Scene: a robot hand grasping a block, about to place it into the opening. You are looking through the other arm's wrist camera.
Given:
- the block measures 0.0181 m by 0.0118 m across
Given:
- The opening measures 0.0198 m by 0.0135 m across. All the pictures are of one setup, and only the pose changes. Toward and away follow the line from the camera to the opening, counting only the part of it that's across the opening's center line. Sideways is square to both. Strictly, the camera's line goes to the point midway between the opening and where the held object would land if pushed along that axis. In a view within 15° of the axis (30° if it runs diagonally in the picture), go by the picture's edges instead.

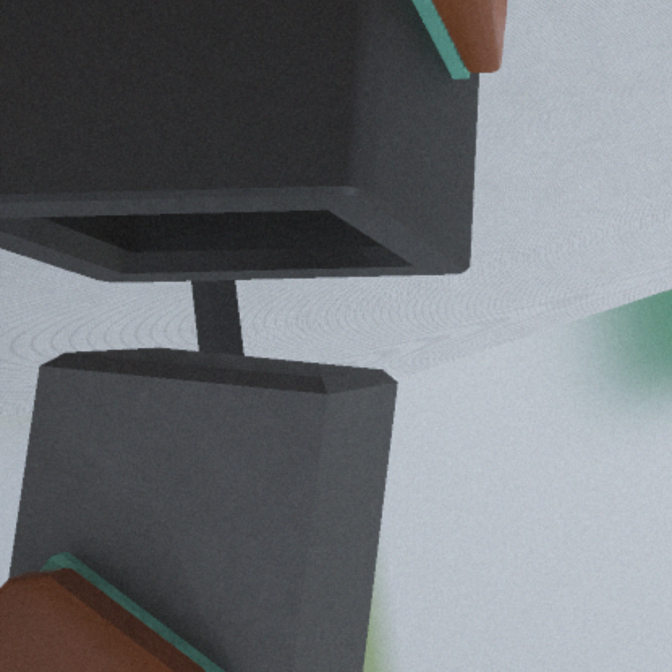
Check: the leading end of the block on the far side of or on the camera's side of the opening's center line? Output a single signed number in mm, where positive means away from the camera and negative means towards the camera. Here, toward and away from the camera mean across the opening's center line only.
-1.3
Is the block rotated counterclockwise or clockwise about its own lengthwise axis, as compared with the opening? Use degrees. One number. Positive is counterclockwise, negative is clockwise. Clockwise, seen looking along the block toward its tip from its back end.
0
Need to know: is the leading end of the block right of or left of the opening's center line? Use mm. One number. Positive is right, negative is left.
2.0

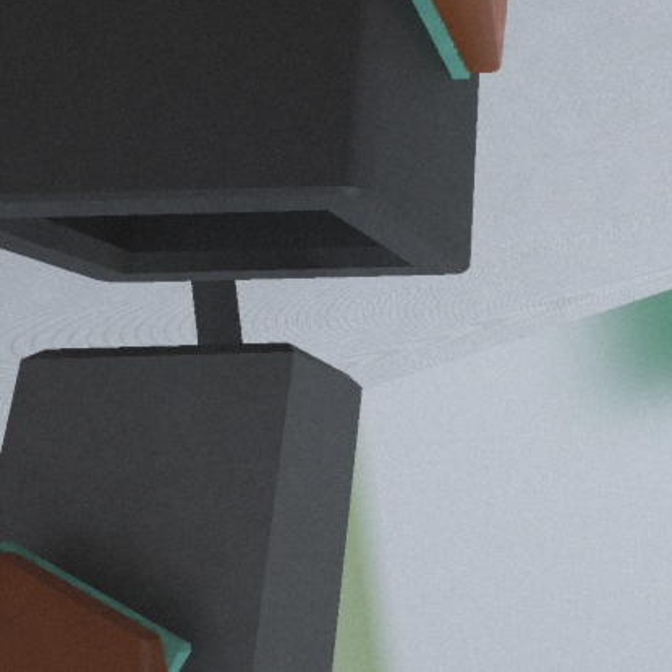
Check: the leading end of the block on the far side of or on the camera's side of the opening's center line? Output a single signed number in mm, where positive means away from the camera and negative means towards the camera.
4.5
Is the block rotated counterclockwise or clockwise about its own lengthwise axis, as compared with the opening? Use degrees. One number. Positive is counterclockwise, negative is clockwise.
0
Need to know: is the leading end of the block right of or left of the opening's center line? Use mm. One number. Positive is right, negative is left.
0.3

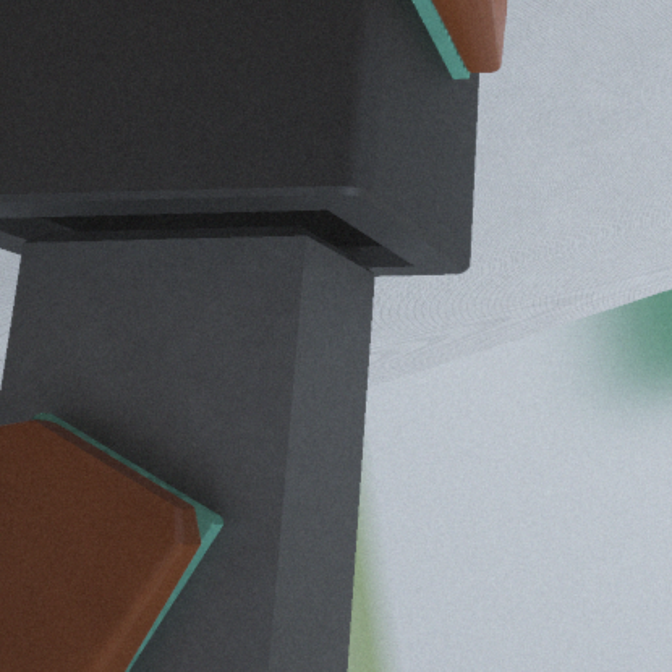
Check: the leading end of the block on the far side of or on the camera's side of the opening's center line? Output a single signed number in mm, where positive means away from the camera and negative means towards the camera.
0.0
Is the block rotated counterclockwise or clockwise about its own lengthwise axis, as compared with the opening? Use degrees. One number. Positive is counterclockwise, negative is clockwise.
0
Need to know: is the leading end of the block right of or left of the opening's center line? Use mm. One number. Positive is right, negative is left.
0.0

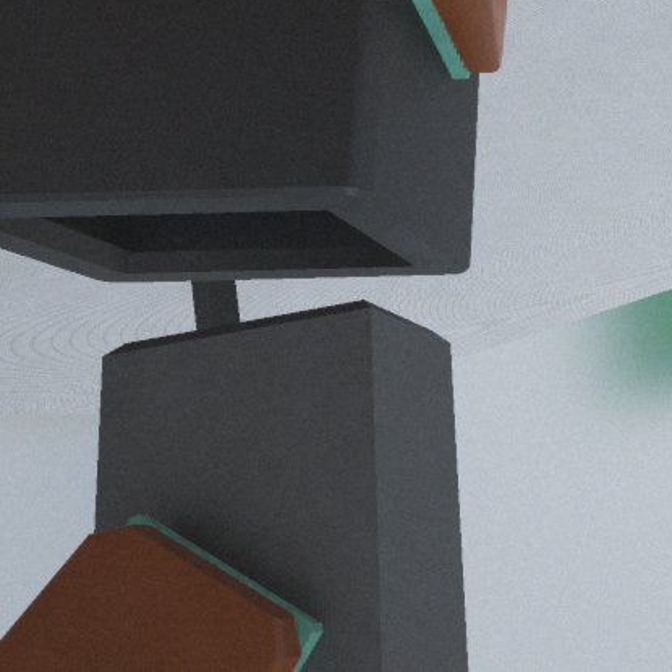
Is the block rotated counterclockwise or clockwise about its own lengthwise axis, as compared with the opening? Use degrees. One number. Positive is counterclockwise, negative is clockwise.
7
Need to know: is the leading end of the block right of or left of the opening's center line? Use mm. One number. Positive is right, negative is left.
5.1
